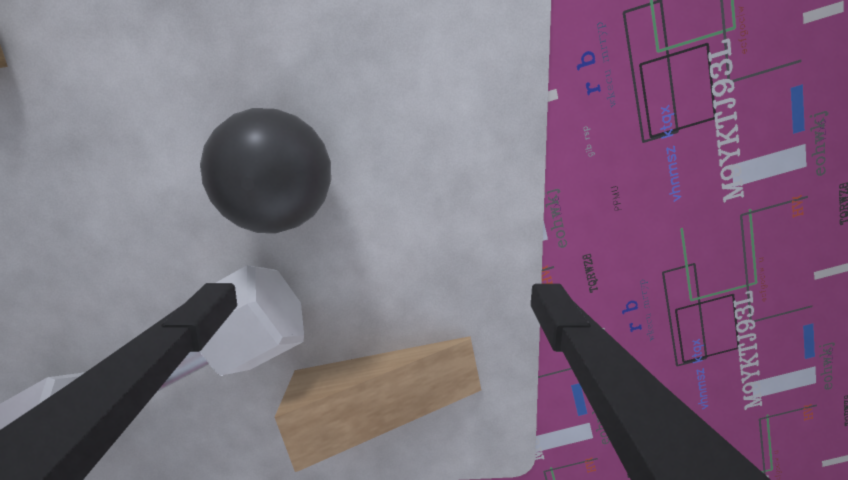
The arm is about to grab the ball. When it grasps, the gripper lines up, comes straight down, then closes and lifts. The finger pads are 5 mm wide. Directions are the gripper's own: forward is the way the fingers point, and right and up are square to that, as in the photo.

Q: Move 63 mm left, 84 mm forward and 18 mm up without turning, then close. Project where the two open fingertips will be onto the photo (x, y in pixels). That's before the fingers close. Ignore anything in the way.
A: (158, 180) and (352, 181)

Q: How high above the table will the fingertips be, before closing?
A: 54 mm

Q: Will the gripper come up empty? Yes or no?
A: Yes
